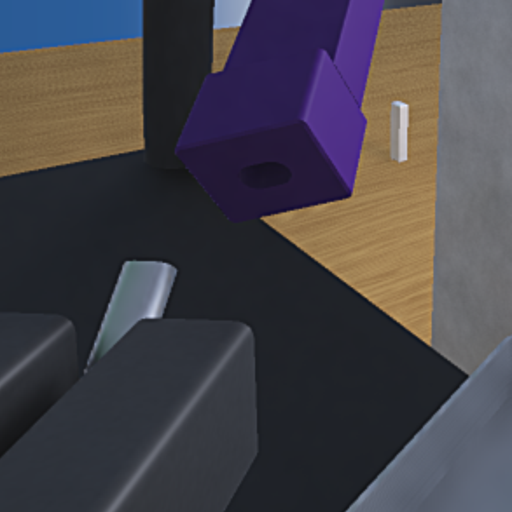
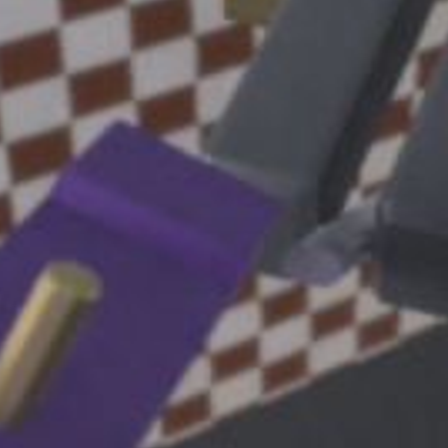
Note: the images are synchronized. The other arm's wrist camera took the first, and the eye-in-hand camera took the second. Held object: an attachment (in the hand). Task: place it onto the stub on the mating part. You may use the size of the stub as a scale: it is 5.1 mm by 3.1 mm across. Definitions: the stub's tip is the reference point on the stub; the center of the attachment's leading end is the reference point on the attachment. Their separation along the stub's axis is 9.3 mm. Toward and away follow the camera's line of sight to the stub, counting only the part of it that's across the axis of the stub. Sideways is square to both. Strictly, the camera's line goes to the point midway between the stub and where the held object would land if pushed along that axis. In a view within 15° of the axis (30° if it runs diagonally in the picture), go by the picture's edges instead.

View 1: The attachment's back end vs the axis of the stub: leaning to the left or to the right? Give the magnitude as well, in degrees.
right, 2 degrees
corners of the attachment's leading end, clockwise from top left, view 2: [116, 113], [287, 200], [216, 329], [46, 245]

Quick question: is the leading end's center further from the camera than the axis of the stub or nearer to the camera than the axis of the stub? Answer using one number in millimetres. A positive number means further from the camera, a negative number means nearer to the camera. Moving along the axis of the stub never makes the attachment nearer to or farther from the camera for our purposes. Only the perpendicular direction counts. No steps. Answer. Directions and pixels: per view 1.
-6.5

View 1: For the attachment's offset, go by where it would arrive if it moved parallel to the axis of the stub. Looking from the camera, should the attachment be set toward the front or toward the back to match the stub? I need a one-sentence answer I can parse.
It should be set toward the back.
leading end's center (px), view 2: [166, 223]
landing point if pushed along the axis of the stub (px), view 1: [241, 259]
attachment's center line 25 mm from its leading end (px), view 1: [311, 26]
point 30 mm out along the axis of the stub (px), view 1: [232, 32]
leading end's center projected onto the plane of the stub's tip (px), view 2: [204, 205]
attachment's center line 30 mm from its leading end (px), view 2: [15, 413]

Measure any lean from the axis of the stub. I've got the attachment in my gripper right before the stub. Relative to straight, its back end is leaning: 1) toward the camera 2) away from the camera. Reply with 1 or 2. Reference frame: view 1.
2

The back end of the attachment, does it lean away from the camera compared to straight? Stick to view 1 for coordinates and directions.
Yes
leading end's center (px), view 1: [265, 175]
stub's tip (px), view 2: [311, 266]
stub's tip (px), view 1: [150, 267]
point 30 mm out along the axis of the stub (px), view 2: [198, 348]

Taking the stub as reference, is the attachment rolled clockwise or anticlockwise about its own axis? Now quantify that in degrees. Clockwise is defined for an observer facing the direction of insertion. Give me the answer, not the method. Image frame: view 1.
clockwise, 16 degrees

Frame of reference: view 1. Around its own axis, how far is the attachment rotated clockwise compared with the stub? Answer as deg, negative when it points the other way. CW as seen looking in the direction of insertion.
+16

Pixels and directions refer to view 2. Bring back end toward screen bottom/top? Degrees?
Toward screen top, 12°
